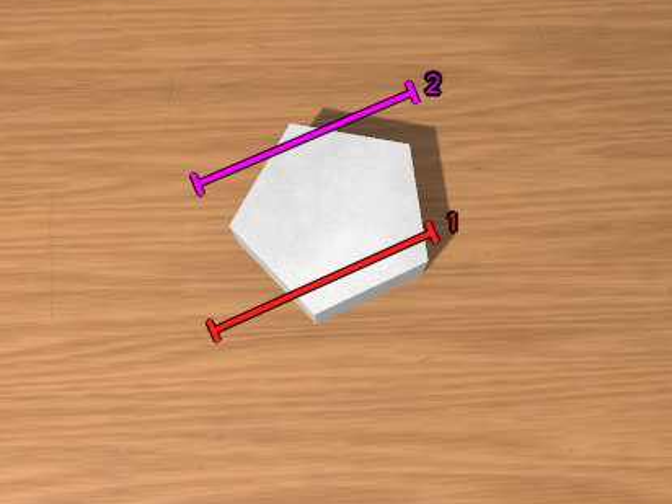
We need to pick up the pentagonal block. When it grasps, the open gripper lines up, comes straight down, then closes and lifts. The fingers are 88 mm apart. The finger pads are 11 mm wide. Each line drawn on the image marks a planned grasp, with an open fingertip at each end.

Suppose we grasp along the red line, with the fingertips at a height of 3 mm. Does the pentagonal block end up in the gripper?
Yes
